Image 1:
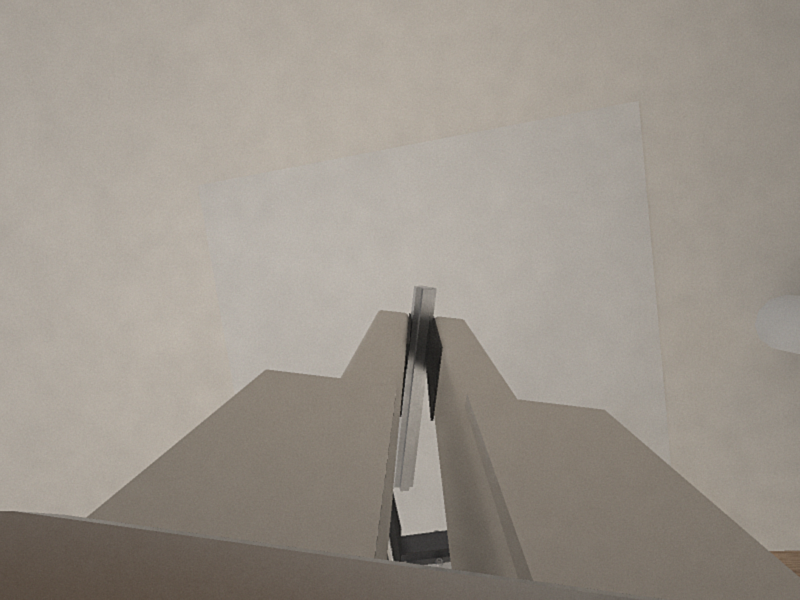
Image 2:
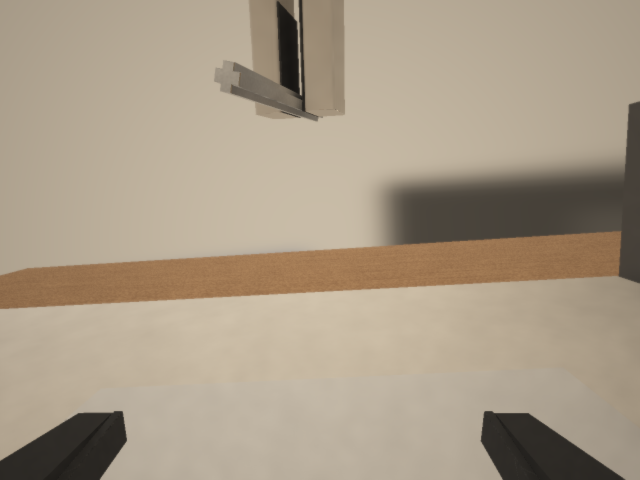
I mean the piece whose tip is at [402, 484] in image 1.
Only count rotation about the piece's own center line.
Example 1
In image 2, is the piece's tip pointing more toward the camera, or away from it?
Toward
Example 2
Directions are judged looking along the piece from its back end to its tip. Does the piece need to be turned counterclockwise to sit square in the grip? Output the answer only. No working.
No
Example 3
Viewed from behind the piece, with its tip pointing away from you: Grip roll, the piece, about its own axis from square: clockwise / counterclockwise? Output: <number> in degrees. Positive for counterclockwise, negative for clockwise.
14
